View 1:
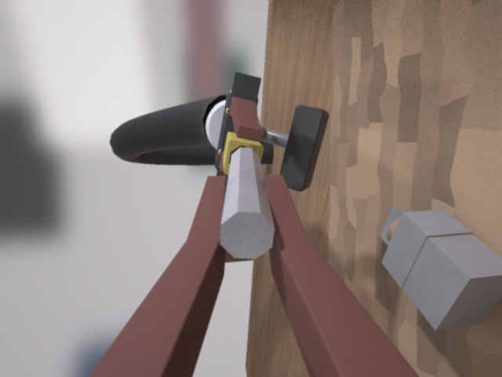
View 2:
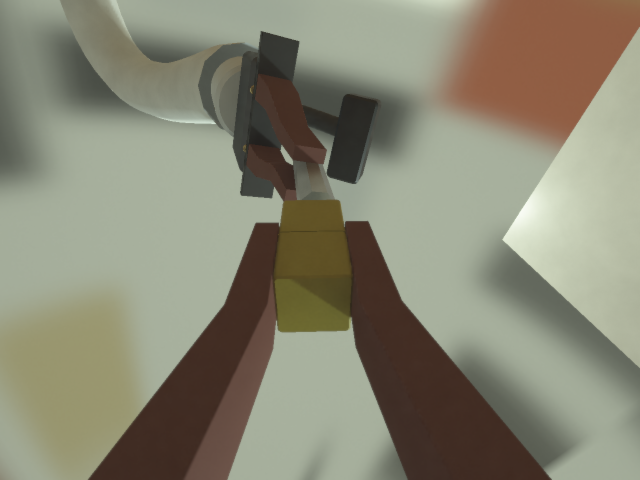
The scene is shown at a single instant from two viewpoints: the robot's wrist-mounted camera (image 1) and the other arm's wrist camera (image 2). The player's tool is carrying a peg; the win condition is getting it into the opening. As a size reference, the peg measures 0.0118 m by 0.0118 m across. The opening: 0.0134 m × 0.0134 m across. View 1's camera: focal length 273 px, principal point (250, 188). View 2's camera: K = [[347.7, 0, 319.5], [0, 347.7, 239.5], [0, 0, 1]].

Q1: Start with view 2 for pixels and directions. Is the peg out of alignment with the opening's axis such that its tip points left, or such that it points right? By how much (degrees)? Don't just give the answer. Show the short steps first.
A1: Tip at (317, 209)
30 mm back along its center line: (310, 177)
If it were straight, that would be at (315, 173)
The difference has a component of 5.5 px left
At about 2.53 px/mm, that's 5.5 / 2.53 = 2.2 mm
Its tail end leans asin(2.2 / 30) = 4° that way, so its tip points right
=> 4° right
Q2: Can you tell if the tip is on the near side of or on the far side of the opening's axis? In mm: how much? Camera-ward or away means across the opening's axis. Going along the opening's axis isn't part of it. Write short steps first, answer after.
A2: View 2: tip at (317, 209), opening at (312, 225)
View 1: tip at (245, 161), opening at (243, 160)
Let g be the gap along the axis, d the offset away from view 2's camera, and s the offset to the right in view 2
s ≈ 1.8 mm
In view 2 it looks 5.1 mm out along the axis: 0.51 g - 0.86 d + 0.01 s = 5.1
In view 1 it looks 0.4 mm across the axis (right is positive): -0.84 d + 0.55 s = 0.4
Solving: g = 11.1 mm, d = 0.7 mm
=> 0.7 mm to the far side
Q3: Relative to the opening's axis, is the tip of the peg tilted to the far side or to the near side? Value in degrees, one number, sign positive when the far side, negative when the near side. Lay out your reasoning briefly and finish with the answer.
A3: Tip at (317, 209)
30 mm back along its center line: (310, 177)
If it were straight, that would be at (315, 173)
The difference has a component of 4.5 px to the far side
At about 2.37 px/mm, that's 4.5 / 2.37 = 1.9 mm
Its tail end leans asin(1.9 / 30) = 4° that way, so its tip points to the near side
=> -4
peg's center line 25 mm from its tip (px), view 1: (245, 180)
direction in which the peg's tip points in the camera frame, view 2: [0.10, 0.49, -0.87]
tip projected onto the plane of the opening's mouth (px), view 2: (318, 226)
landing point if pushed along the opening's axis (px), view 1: (243, 156)
